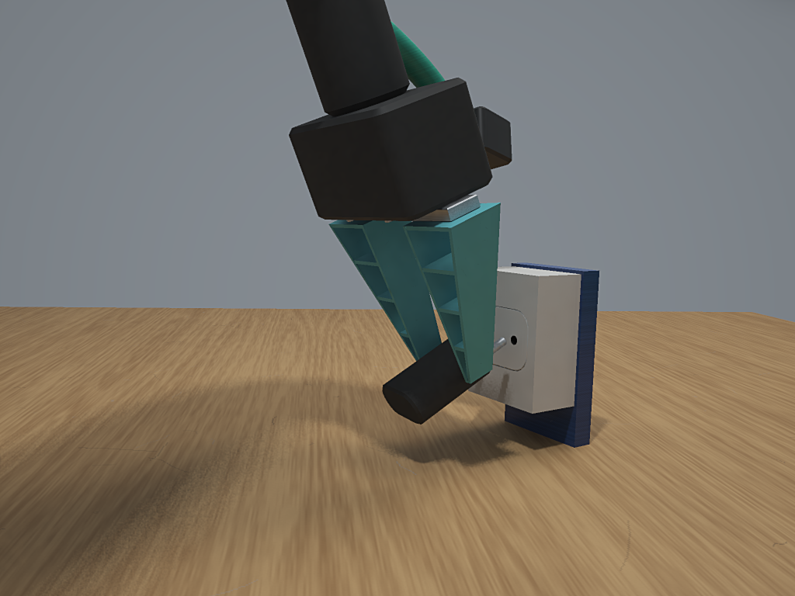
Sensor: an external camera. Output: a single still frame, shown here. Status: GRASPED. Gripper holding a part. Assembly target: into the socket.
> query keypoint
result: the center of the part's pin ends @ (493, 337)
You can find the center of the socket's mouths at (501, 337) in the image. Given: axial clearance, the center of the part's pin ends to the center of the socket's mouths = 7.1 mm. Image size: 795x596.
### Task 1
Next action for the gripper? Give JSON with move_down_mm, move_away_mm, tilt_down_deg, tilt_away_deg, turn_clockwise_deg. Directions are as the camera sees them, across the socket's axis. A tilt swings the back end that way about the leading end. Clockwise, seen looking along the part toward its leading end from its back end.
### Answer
{"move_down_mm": 0.5, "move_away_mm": 1.6, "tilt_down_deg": -27, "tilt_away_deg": -11, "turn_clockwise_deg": 1}
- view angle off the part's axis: 64 degrees
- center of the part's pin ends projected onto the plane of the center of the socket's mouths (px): (503, 336)
